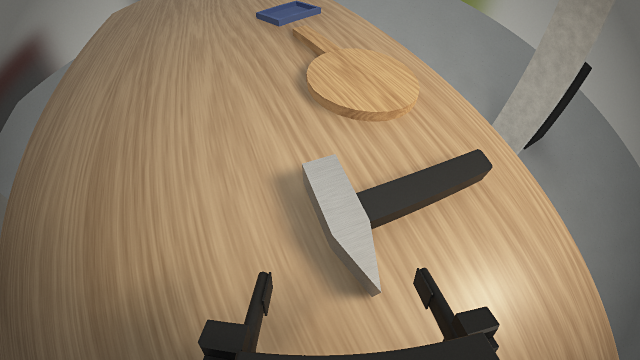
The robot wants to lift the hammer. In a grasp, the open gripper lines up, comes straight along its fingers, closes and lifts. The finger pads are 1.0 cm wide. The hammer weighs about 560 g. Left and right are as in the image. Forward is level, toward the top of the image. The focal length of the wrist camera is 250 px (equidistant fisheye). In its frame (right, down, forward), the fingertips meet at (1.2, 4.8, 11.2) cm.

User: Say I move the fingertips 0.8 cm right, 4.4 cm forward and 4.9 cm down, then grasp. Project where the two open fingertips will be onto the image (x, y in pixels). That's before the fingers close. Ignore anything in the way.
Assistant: (297, 231) and (393, 230)

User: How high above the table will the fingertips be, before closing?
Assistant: 1.3 cm

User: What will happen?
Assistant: It's held firmly, and lifts cleanly.

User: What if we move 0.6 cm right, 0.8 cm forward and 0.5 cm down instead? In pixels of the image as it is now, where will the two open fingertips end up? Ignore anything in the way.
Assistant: (287, 267) and (420, 262)

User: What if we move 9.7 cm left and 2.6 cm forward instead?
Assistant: (129, 218) and (226, 226)
